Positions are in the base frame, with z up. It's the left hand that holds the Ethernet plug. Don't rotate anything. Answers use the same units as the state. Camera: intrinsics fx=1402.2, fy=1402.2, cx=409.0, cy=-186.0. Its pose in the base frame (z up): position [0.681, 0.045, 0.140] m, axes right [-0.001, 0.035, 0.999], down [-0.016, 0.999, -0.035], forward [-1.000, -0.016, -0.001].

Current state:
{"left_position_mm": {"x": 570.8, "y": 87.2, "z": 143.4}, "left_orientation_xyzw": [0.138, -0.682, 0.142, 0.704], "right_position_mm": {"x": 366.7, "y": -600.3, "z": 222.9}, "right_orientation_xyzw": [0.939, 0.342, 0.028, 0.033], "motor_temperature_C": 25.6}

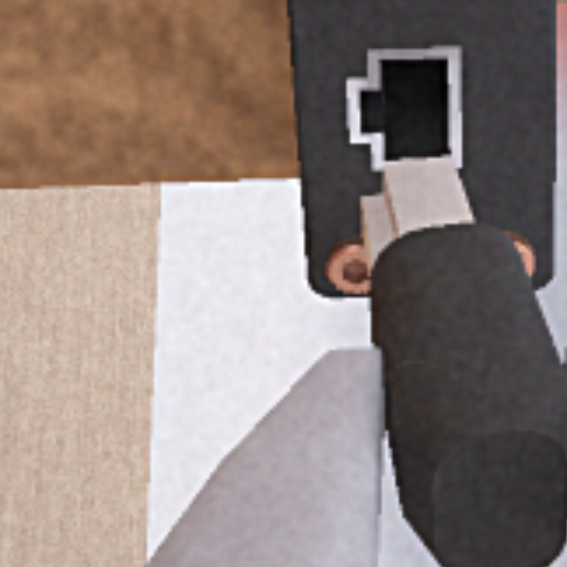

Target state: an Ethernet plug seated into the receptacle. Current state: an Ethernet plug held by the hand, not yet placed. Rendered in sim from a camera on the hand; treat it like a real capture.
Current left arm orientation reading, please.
[0.138, -0.682, 0.142, 0.704]

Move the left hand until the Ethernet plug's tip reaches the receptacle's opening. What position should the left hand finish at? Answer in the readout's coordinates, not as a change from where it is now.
{"x": 561.7, "y": 79.3, "z": 143.4}

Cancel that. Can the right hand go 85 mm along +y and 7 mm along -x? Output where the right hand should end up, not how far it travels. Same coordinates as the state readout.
{"x": 359.7, "y": -515.3, "z": 222.9}
